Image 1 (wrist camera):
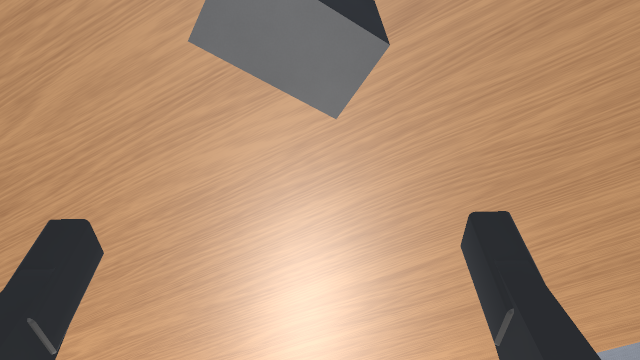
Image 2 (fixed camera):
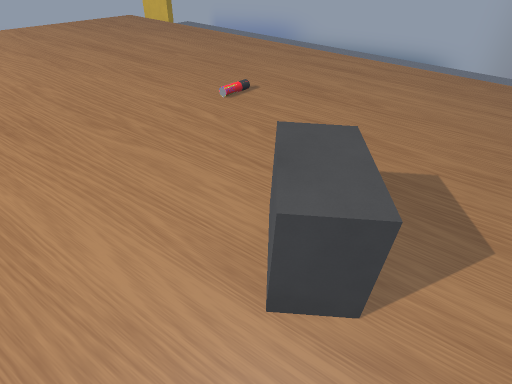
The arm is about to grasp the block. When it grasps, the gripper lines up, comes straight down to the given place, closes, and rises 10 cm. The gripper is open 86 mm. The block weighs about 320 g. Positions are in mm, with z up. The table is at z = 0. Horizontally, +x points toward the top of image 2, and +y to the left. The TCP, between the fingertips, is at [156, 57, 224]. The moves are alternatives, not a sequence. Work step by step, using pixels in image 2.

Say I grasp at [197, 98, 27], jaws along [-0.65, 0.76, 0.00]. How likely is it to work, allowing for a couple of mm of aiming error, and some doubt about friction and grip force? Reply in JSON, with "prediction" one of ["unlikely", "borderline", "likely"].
Open fingertips: [219, 204] and [307, 163]
Their height above the table: 27 mm
Way in: clear.
The fingers overlap it by 46 mm from their tips.
They meet a corner or a slope.
That's too steep for friction to hold.
Answer: {"prediction": "unlikely"}

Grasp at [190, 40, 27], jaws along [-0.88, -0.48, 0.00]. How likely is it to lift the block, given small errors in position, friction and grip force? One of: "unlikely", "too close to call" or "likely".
Open fingertips: [312, 162] and [395, 228]
Their height above the table: 27 mm
Way in: clear.
The fingers overlap it by 47 mm from their tips.
They meet a corner or a slope.
That's too steep for friction to hold.
Answer: unlikely

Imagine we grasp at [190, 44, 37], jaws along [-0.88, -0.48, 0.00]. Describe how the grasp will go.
Open fingertips: [309, 150] and [394, 215]
Their height above the table: 37 mm
Way in: clear.
The fingers overlap it by 36 mm from their tips.
They meet a corner or a slope.
That's too steep for friction to hold.
Answer: It slips out as the fingers close.

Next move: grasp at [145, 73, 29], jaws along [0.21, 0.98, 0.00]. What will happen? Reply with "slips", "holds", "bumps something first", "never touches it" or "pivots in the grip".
Open fingertips: [242, 218] and [387, 244]
Their height above the table: 29 mm
Way in: clear.
The fingers overlap it by 44 mm from their tips.
Width at the pads: 53 mm
Once gripped, the pads press on it about 10° from head-on.
Weight: about 320 g
Center of mass: [315, 212], 9 mm horizontally from the middle of where it's gripped
The pads can hold that.
Answer: holds
